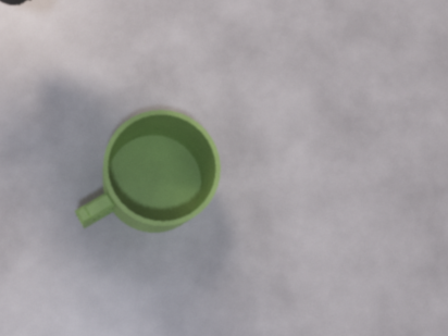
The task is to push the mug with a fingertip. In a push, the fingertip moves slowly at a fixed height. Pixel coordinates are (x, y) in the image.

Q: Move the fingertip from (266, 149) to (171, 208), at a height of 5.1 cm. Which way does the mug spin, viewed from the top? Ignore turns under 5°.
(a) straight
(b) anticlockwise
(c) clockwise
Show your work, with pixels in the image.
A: In the image, it goes mostly left.
The center of mass is at (150, 179).
The push's line passes below the center of mass.
Pushing left, below the center of mass, turns it clockwise.
Answer: c
